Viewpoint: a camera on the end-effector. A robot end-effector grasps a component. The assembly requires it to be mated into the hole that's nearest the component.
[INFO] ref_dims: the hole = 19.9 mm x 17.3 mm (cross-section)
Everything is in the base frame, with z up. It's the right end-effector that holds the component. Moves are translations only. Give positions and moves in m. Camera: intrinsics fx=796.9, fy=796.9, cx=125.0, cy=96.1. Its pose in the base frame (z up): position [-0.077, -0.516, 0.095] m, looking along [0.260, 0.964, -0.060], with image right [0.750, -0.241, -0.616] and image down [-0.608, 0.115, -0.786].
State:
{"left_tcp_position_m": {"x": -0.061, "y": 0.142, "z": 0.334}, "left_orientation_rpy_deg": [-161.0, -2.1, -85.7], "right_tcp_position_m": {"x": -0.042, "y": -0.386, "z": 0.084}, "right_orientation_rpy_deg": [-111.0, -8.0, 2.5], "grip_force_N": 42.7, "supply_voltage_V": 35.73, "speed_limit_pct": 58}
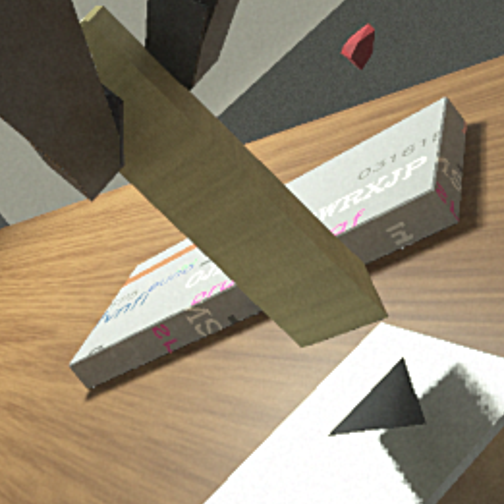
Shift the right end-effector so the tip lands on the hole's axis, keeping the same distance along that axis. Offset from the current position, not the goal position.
{"x": -0.007, "y": -0.005, "z": 0.000}
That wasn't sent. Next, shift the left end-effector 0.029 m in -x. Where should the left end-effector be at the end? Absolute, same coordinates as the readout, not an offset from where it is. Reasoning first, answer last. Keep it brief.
Now at {"x": -0.061, "y": 0.142, "z": 0.334}
Move by {"x": -0.029, "y": 0.000, "z": 0.000}
x: -0.061 - 0.029 = -0.090
y: 0.142 + 0.000 = 0.142
z: 0.334 + 0.000 = 0.334
Answer: {"x": -0.090, "y": 0.142, "z": 0.334}
